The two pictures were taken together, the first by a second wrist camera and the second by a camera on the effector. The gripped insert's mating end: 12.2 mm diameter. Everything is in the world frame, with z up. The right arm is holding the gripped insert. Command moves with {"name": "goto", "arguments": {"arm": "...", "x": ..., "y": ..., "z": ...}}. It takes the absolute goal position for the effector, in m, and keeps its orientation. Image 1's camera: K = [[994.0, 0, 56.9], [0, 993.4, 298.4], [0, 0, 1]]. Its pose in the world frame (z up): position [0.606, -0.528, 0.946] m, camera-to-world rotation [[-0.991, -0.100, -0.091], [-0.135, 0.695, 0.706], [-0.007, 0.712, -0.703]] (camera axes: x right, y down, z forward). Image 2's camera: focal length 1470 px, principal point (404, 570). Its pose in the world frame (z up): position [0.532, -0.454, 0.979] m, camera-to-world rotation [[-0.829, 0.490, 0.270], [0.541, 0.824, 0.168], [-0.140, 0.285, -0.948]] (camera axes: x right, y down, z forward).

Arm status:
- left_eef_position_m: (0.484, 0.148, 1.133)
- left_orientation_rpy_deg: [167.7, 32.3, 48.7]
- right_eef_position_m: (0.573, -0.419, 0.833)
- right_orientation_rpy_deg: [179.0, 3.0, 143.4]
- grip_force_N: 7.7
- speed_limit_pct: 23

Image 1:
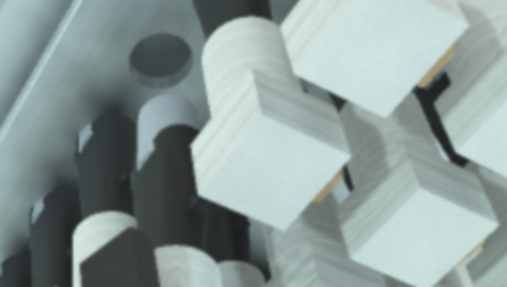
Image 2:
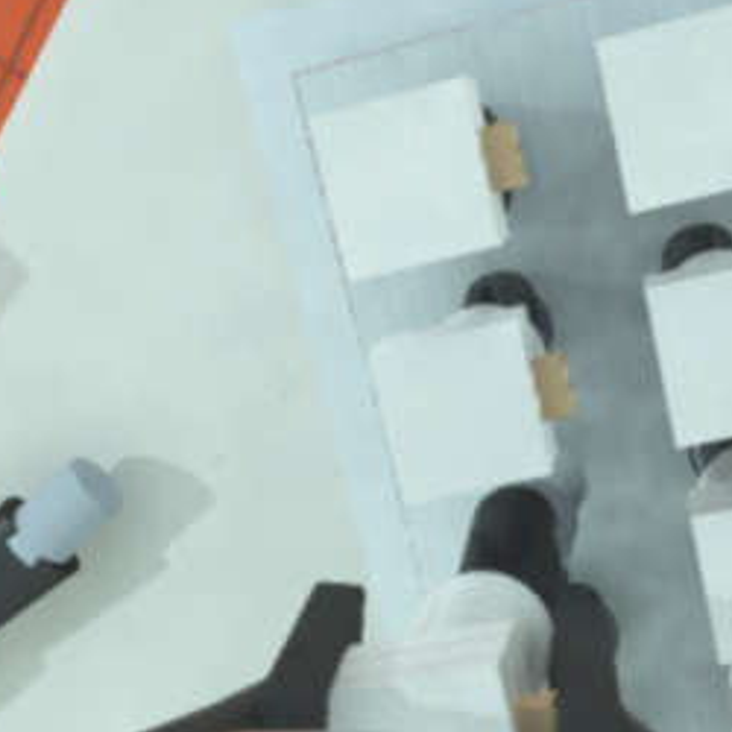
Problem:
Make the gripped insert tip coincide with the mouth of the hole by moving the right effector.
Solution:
{"name": "goto", "arguments": {"arm": "right", "x": 0.573, "y": -0.419, "z": 0.812}}
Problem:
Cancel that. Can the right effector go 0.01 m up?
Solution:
{"name": "goto", "arguments": {"arm": "right", "x": 0.573, "y": -0.419, "z": 0.843}}
